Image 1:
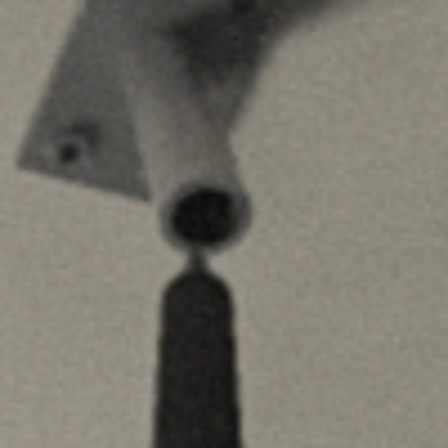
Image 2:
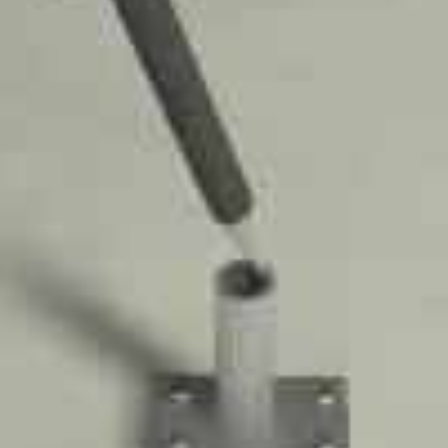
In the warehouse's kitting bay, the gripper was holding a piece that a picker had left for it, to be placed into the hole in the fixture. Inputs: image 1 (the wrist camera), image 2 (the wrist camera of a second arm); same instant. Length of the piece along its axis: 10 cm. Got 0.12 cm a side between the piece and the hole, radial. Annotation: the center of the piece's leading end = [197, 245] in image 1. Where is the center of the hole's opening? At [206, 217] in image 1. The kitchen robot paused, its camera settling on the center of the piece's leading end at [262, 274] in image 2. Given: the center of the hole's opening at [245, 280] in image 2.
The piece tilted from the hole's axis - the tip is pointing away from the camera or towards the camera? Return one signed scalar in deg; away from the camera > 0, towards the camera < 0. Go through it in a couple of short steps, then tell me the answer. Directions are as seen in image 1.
If it were straight, the piece would be seen about 35° from end-on
It's seen about 16° from end-on
Its back end leans 35 - 16 = 19° towards the camera, so its tip points away from the camera
Answer: 19
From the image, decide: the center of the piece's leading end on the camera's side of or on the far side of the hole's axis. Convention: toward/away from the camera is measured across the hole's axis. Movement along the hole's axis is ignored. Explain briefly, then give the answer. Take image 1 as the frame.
Image 1: tip at [197, 245], hole at [206, 217]
Image 2: tip at [262, 274], hole at [245, 280]
Let g be the gap along the axis, d the offset away from image 1's camera, and s the offset to the right in image 1
s ≈ -1.8 mm
In image 1 it looks 2.8 mm out along the axis: 0.56 g + 0.83 d + 0.01 s = 2.8
In image 2 it looks 3.0 mm across the axis (right is positive): 0.82 d - 0.57 s = 3.0
Solving: g = 1.5 mm, d = 2.4 mm
Answer: far side
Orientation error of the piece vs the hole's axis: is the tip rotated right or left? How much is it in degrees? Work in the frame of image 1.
right, 4°
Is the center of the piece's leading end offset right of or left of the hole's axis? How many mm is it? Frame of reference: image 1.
left, 1.8 mm
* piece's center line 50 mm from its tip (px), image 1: [197, 399]
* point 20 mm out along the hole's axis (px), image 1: [235, 320]
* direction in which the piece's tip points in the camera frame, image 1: [0.00, -0.42, 0.91]
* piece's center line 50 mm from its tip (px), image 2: [187, 104]
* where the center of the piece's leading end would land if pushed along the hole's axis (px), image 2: [262, 281]
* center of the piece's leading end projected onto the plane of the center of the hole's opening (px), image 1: [195, 238]
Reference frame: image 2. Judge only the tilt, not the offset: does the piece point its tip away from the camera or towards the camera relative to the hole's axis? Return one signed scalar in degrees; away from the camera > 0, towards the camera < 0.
15
